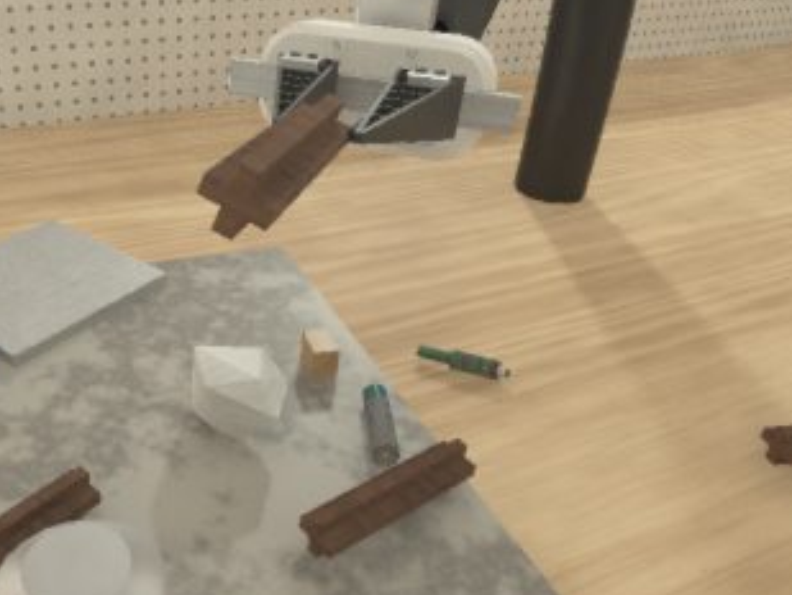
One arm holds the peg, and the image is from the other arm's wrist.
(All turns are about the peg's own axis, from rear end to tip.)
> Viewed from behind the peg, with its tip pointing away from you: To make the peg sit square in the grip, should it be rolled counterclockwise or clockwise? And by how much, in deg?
Clockwise, 19°
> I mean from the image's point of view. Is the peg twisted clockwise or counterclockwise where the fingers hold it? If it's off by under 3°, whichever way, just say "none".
Clockwise
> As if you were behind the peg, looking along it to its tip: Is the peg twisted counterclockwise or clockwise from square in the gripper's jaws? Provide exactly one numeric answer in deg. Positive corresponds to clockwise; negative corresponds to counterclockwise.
-19
